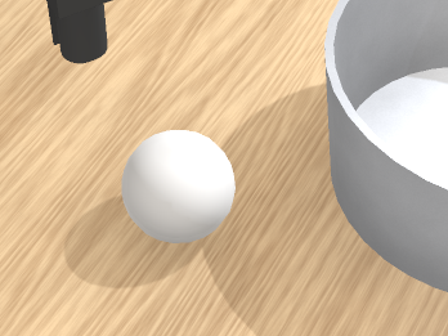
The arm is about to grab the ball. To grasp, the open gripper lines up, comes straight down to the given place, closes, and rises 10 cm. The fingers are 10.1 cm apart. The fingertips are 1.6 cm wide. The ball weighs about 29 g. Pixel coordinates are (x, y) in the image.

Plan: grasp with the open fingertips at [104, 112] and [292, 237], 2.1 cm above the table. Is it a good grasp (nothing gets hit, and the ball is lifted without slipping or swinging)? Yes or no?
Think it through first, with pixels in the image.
Way in: clear.
The fingers overlap it by 2.4 cm from their tips.
Width at the pads: 4.3 cm
Once gripped, the pads press on it about 10° from head-on.
Weight: about 29 g
Center of mass: [178, 186], 1.1 cm horizontally from the middle of where it's gripped
The pads can hold that.
Answer: Yes
